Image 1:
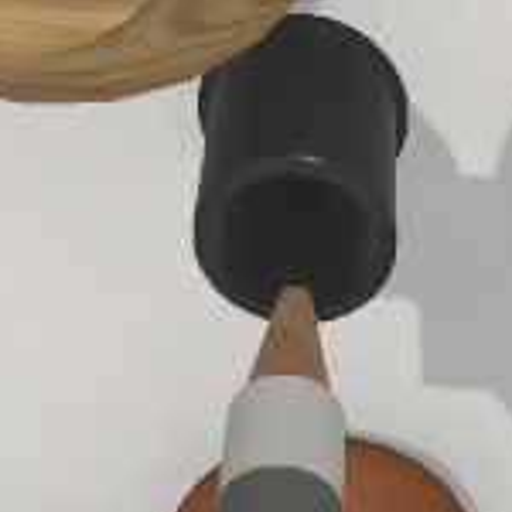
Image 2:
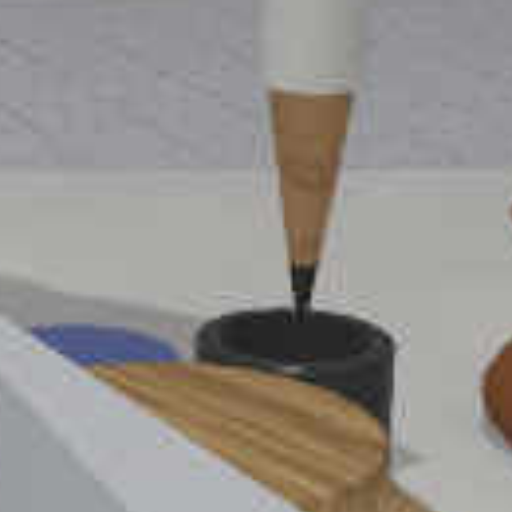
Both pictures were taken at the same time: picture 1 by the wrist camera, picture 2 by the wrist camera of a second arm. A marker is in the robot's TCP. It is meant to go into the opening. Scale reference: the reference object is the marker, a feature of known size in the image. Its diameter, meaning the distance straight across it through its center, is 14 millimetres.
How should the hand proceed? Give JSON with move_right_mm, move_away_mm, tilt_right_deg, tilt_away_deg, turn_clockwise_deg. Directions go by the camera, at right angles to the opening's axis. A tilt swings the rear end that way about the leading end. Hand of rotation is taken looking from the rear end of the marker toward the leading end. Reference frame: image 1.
{"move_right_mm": -0.5, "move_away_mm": -1.4, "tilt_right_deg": 0, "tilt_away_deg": 0, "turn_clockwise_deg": 0}
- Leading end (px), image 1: (297, 263)
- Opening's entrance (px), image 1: (295, 244)
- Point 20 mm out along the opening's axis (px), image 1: (289, 333)
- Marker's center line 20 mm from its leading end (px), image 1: (291, 353)
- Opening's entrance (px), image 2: (295, 337)
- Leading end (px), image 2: (301, 318)
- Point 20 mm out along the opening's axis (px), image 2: (300, 196)
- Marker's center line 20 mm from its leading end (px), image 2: (307, 178)
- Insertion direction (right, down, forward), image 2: [0.00, 0.97, 0.24]
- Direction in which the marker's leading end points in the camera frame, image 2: [-0.01, 0.97, 0.24]
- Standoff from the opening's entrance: 2 mm
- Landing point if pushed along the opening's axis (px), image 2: (300, 334)
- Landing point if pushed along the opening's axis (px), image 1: (298, 253)
